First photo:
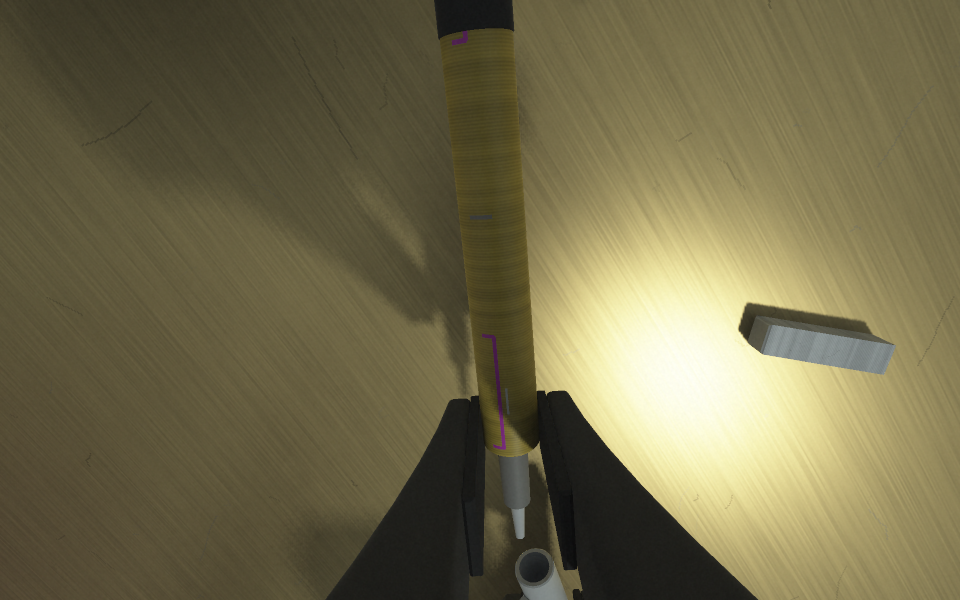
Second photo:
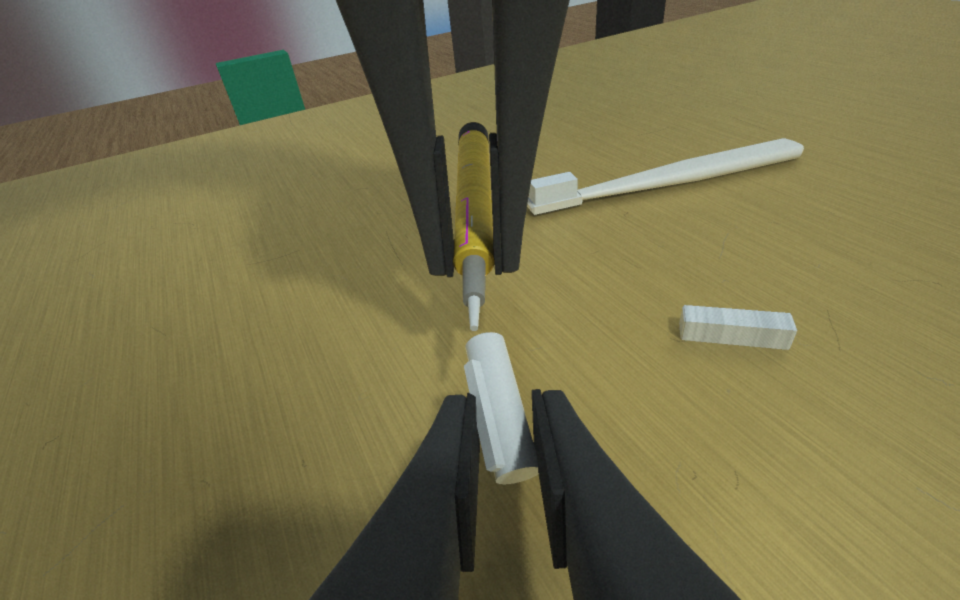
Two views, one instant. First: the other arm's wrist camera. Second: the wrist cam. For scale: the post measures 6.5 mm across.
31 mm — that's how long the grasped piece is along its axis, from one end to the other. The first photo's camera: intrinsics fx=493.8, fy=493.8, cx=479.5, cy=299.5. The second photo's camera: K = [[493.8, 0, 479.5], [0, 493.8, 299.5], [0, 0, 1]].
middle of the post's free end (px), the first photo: x=520, y=535
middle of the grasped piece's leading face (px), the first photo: x=534, y=566
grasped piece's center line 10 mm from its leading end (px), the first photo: x=543, y=589
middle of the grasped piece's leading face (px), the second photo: x=484, y=342
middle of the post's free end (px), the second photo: x=474, y=328
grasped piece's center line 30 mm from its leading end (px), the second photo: x=517, y=470
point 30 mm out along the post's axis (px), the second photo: x=474, y=434
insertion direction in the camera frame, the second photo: [-0.01, -0.68, 0.74]
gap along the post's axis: 7 mm
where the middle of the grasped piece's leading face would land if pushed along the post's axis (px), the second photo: x=483, y=321
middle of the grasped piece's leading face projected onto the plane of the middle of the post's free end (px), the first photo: x=532, y=542
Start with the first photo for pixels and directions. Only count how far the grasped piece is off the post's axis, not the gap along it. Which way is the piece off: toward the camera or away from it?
Toward the camera, 2 mm.
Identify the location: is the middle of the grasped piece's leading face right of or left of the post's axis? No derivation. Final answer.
right
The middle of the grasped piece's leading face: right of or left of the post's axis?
right
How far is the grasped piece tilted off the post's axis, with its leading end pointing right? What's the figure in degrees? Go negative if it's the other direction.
-11
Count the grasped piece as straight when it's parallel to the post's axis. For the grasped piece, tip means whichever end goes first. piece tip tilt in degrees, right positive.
-11
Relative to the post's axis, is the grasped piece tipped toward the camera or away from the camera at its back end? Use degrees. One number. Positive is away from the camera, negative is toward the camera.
12
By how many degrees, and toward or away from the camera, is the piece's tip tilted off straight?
12 degrees, toward the camera.
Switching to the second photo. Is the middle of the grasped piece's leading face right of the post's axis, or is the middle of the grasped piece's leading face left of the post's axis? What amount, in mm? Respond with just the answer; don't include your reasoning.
right, 2 mm
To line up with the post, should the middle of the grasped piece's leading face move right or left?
left
